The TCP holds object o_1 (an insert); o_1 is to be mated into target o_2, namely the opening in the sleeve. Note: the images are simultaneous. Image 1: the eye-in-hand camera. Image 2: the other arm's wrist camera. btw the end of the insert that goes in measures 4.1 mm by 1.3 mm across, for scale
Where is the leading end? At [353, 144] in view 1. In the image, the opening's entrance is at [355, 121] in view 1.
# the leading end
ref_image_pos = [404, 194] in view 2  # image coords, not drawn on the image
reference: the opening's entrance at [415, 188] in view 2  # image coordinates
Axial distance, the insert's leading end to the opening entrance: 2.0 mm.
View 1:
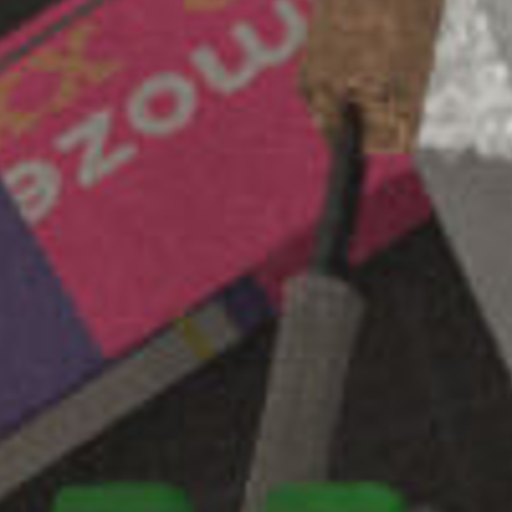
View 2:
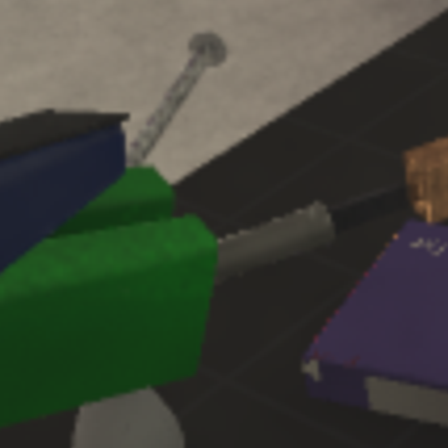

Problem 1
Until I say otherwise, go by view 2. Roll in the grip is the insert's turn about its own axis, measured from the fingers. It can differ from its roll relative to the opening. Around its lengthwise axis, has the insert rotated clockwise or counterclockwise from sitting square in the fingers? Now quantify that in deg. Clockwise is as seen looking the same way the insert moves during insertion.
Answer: Can't tell exactly from this view: somewhere between 1° counterclockwise and 33° counterclockwise. A closer look or another angle would help.
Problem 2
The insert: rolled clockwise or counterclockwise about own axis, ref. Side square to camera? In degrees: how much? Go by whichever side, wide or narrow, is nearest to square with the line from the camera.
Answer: Hard to tell from this view: probably between 62° clockwise and 11° counterclockwise. I'd look again from closer, or from another side.
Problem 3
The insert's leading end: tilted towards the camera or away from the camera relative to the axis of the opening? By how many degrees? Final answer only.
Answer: 0°
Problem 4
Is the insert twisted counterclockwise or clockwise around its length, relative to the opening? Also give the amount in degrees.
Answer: Hard to tell from this view: somewhere between 27° clockwise and 5° counterclockwise. I'd look again from closer, or from another side.
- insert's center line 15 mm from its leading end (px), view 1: [318, 319]
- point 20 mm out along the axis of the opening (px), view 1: [307, 355]
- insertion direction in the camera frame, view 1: [0.10, -0.90, 0.42]
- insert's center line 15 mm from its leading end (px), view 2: [315, 226]
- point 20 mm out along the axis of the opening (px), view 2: [295, 231]
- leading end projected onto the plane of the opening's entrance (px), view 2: [416, 190]
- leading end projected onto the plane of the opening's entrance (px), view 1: [358, 122]
